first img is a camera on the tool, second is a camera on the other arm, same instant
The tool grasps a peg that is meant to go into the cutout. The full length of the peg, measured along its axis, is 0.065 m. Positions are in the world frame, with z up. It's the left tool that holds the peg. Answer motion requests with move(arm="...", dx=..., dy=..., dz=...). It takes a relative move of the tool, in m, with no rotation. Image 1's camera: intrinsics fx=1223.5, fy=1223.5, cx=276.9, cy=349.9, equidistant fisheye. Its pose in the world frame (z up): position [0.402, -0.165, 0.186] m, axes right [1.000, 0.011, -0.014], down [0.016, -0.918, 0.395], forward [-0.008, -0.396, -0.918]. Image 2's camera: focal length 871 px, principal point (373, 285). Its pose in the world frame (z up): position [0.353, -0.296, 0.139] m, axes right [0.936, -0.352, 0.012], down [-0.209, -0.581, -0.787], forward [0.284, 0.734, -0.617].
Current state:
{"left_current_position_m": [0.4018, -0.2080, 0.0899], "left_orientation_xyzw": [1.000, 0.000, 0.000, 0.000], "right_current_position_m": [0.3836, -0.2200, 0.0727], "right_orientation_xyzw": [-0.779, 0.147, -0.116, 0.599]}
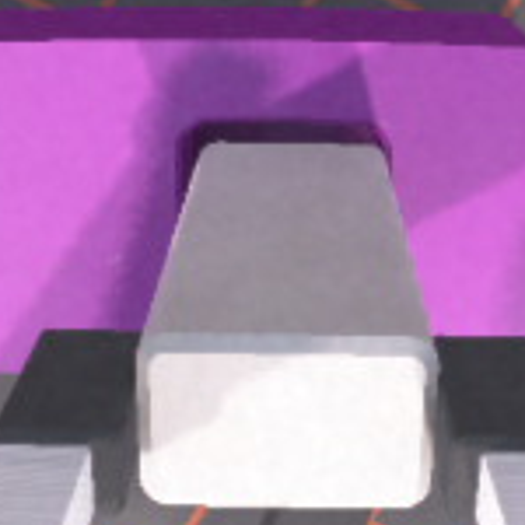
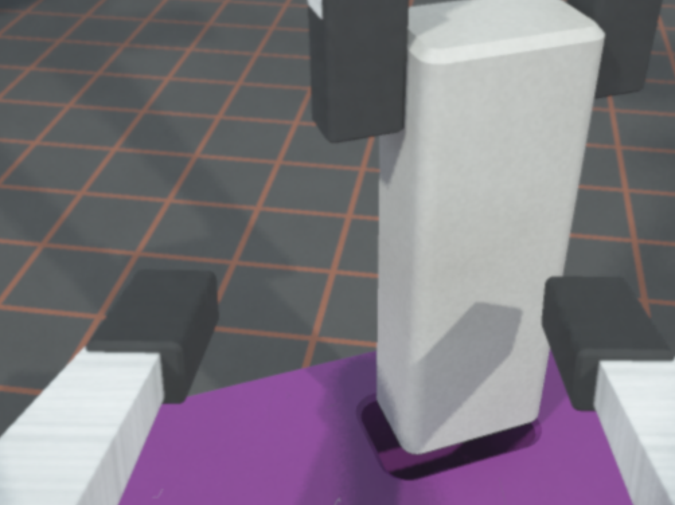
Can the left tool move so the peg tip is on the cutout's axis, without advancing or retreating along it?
move(arm="left", dx=-0.0012, dy=0.0003, dz=0.0000)
